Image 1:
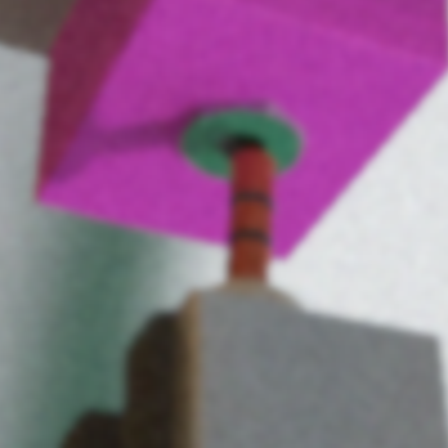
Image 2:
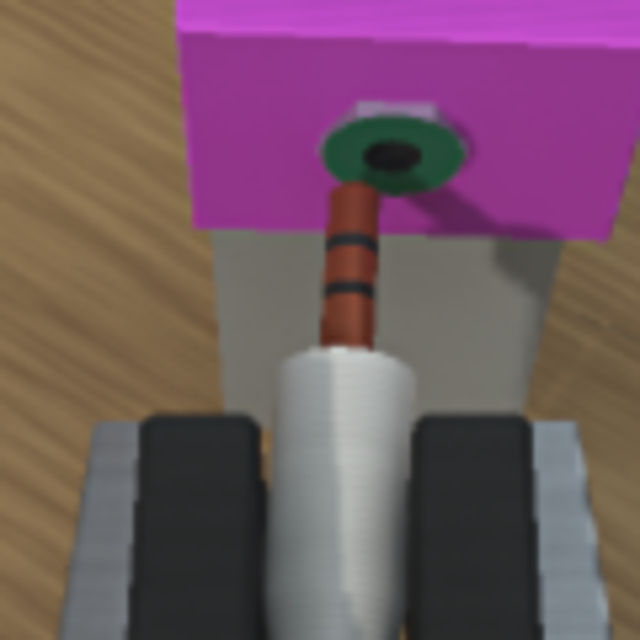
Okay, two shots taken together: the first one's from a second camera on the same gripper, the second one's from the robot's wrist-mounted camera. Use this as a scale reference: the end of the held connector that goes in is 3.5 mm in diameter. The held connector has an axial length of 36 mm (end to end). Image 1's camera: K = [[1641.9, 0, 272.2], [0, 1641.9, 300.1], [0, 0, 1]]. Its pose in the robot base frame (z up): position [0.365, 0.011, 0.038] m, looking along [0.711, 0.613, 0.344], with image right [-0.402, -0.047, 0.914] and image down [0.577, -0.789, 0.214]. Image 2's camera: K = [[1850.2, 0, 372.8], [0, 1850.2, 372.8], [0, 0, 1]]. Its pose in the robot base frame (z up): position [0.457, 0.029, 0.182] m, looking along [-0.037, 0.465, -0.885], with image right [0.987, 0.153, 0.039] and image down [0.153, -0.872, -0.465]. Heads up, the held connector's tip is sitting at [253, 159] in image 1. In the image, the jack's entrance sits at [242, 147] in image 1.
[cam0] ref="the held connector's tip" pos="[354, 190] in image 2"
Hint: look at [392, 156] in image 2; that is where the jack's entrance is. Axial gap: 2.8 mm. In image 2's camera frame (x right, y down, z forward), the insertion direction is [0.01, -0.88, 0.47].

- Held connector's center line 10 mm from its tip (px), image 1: [248, 267]
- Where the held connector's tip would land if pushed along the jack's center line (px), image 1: [254, 129]
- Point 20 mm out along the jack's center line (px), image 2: [390, 421]
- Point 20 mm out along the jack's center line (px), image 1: [236, 370]
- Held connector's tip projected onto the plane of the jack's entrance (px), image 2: [355, 155]
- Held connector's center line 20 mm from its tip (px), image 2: [341, 466]
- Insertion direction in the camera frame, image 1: [0.01, -0.86, 0.51]
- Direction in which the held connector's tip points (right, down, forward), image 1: [0.03, -0.84, 0.54]
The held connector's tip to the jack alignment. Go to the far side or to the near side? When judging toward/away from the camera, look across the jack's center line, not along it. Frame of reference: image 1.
Far side
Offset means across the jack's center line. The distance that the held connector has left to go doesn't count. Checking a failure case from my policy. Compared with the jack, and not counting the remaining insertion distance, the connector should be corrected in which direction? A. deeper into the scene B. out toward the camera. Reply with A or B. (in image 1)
A
